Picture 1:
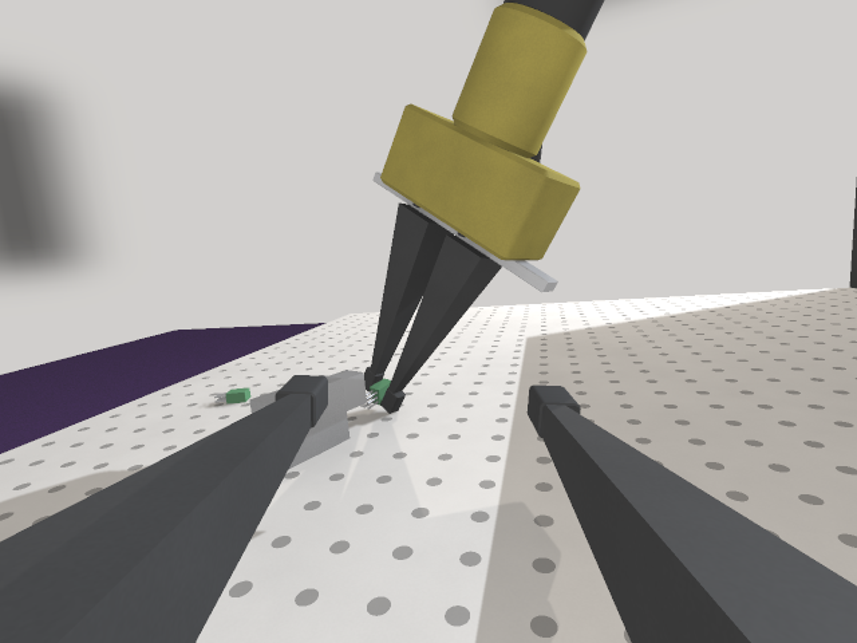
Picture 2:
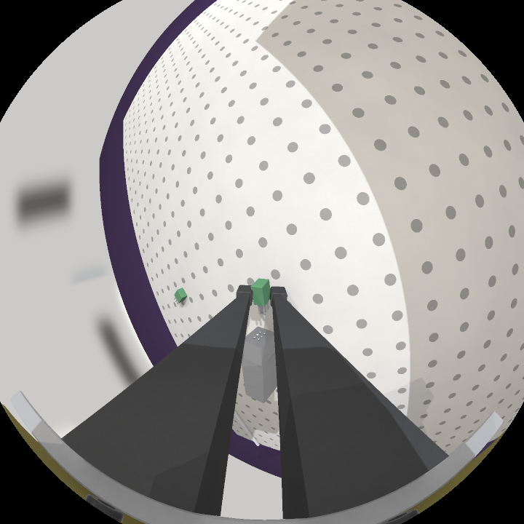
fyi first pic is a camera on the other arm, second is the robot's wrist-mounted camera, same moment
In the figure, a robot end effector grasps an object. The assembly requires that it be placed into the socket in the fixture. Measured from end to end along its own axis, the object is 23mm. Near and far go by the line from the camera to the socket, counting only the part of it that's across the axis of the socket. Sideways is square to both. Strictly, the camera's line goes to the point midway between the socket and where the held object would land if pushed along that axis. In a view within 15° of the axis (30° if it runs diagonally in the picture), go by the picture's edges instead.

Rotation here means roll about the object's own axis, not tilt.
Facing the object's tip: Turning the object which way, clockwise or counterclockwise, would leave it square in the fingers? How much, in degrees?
23.3° clockwise

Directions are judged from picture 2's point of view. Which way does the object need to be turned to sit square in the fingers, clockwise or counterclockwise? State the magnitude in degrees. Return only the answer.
23.3° counterclockwise

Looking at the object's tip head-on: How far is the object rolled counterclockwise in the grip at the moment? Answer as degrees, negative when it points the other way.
23.3

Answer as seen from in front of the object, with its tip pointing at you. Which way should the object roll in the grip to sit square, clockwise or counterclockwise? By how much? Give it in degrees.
23.3° clockwise
